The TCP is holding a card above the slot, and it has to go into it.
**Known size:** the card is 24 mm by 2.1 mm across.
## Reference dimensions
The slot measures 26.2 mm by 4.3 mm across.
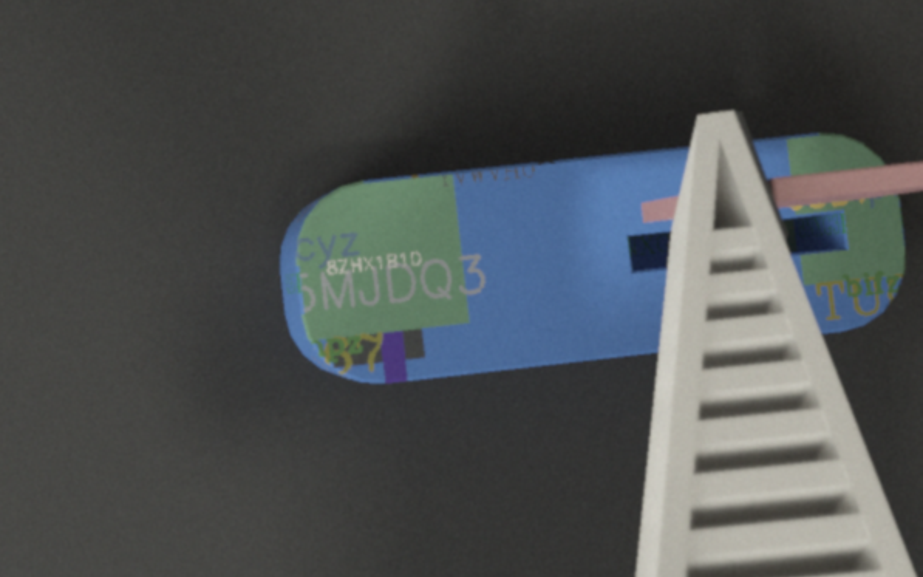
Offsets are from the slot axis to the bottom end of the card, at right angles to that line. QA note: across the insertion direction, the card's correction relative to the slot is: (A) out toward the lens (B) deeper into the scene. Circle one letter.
B
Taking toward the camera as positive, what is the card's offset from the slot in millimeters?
6 mm
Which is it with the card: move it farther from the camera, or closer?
Move it farther from the camera, 6 mm.
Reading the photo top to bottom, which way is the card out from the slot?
Toward the top
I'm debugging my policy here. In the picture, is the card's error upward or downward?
Upward
